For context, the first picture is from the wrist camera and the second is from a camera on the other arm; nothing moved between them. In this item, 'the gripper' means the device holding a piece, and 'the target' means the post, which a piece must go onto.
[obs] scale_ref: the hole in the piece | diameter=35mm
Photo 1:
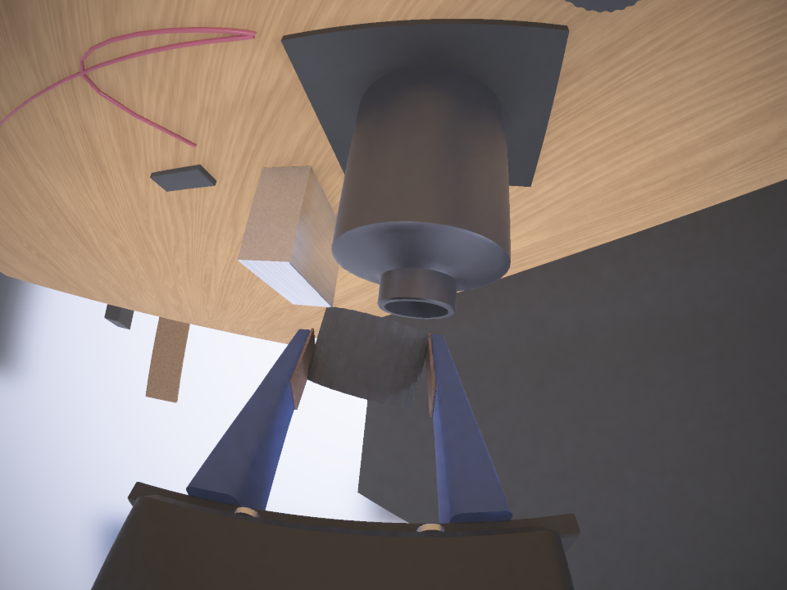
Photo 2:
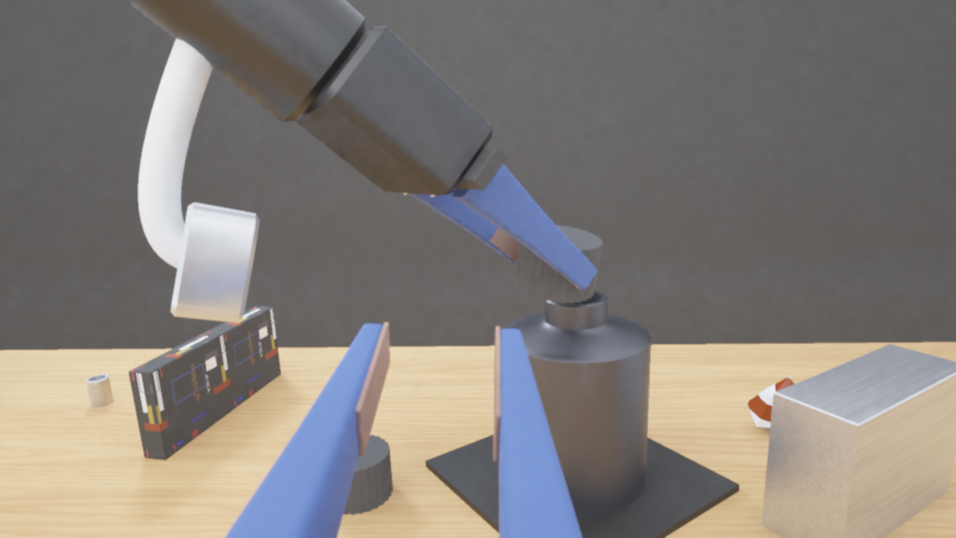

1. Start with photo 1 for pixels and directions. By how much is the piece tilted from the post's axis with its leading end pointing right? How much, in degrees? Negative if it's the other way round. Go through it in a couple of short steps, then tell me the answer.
Leading end at (378, 324)
20 mm back along its center line: (363, 377)
If it were straight, that would be at (371, 379)
The difference has a component of 9.3 px left
At about 2.82 px/mm, that's 9.3 / 2.82 = 3.3 mm
Its tail end leans asin(3.3 / 20) = 9° that way, so its leading end points right
Answer: 9
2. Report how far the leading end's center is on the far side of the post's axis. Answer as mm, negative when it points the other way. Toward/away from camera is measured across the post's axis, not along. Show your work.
Photo 1: leading end at (378, 324), post at (416, 310)
Photo 2: leading end at (553, 286), post at (575, 296)
Let g be the gap along the axis, d the offset away from photo 1's camera, and s the offset to the right in photo 1
s ≈ -14.3 mm
In photo 1 it looks 6.3 mm out along the axis: 0.97 g + 0.25 d + 0.01 s = 6.3
In photo 2 it looks -10.7 mm across the axis (right is positive): 0.83 d - 0.56 s = -10.7
Solving: g = 12.5 mm, d = -22.5 mm
Answer: -22.5
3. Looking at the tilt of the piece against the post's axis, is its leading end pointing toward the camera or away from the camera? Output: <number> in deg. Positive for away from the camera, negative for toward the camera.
-4
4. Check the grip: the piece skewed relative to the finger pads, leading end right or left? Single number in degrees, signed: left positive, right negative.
-13
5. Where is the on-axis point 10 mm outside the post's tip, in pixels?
(414, 333)
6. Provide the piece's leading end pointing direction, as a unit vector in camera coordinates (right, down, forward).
[0.26, -0.94, 0.20]
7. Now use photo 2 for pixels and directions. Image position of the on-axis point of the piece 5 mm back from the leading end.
(555, 277)
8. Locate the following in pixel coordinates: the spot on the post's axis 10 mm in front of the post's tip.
(575, 278)
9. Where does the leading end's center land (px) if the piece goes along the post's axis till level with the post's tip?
(553, 310)
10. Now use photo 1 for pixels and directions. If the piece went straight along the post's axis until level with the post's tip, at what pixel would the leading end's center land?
(381, 291)
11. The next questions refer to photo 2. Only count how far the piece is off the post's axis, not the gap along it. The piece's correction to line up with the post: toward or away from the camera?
Away
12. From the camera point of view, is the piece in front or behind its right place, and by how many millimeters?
In front, 24.3 mm
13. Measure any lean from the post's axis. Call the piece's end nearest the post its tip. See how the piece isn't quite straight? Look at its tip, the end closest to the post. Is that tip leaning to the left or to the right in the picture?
Left
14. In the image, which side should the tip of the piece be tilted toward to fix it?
Right
